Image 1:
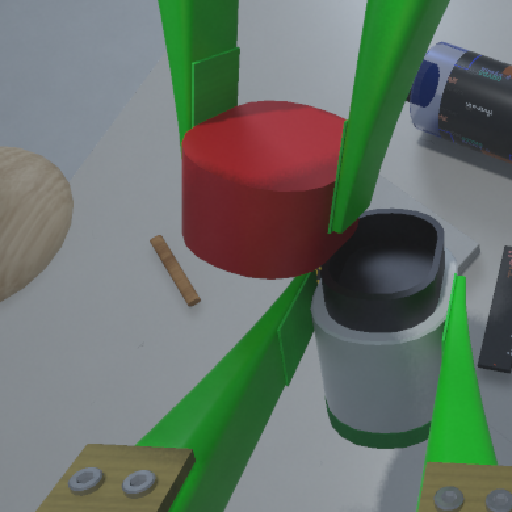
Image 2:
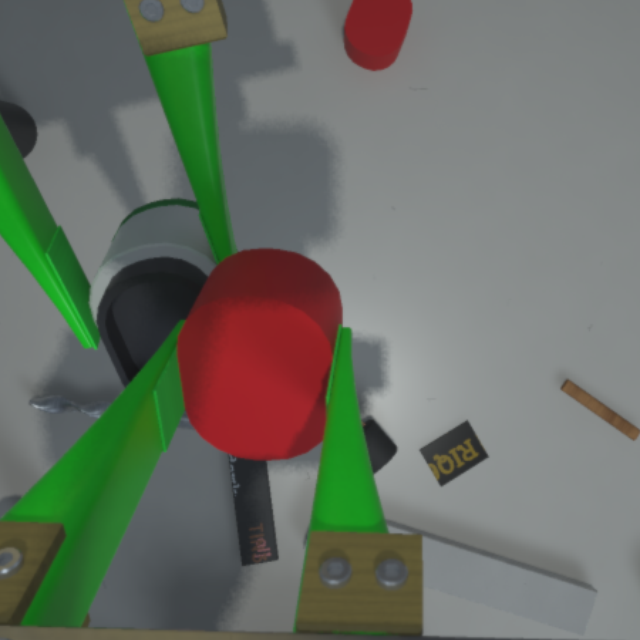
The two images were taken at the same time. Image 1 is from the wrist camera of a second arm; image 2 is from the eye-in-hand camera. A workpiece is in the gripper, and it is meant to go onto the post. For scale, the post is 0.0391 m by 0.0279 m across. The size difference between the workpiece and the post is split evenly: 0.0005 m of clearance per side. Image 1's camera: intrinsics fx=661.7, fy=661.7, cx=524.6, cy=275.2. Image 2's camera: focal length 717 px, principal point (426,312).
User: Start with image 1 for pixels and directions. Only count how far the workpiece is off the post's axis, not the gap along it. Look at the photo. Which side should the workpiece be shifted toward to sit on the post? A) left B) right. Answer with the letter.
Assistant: B

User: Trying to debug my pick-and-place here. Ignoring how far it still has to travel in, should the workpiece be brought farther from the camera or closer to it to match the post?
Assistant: Closer

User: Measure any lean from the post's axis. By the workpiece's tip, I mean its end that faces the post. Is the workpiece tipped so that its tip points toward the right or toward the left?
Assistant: Its tip points toward the left.

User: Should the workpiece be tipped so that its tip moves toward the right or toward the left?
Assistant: Its tip should move toward the right.

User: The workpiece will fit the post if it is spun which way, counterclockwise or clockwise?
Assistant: counterclockwise

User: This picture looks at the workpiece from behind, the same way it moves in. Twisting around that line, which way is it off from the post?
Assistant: Clockwise.

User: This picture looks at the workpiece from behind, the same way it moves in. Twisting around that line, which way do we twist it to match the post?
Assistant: Counterclockwise.
